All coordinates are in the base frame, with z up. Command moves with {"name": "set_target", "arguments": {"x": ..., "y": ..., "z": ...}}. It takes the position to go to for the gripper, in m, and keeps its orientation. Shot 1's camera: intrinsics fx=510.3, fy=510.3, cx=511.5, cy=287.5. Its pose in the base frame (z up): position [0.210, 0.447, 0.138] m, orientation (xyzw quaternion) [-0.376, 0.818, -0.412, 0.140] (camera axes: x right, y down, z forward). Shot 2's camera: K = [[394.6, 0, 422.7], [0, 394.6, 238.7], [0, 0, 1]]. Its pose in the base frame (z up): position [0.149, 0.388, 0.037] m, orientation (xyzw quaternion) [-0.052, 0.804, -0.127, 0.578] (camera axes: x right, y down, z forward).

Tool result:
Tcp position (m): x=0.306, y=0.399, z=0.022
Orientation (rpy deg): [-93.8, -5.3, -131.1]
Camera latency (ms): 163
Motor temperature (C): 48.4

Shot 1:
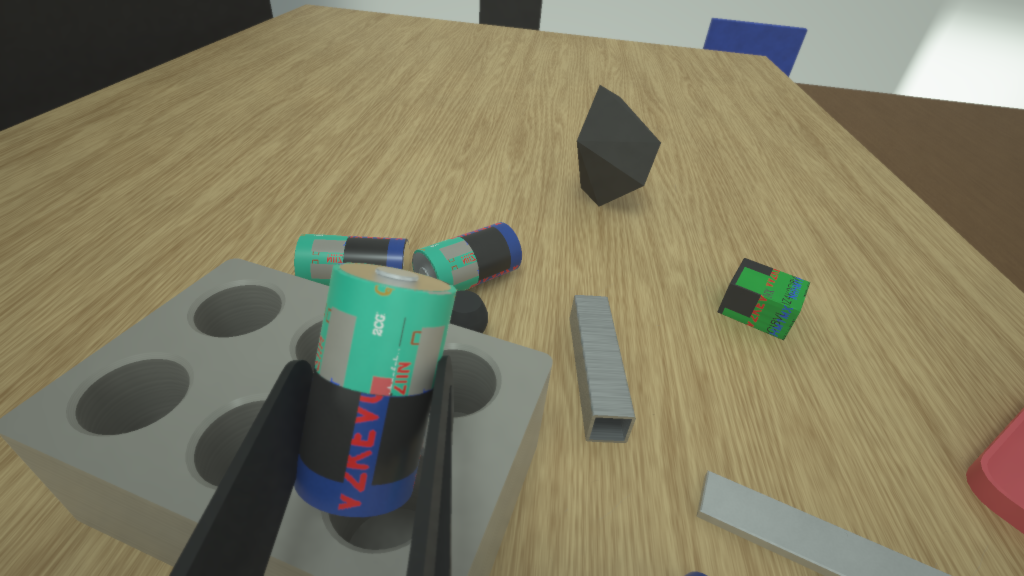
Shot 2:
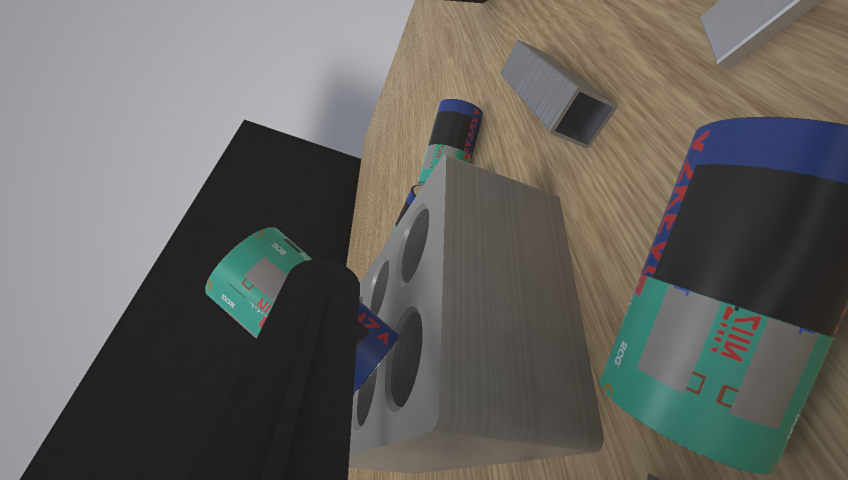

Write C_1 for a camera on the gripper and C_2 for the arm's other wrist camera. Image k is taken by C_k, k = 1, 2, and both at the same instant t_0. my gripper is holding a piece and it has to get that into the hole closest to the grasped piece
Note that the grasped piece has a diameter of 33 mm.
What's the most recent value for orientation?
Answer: [-93.8, -5.3, -131.1]
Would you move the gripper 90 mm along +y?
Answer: {"name": "set_target", "arguments": {"x": 0.306, "y": 0.489, "z": 0.022}}
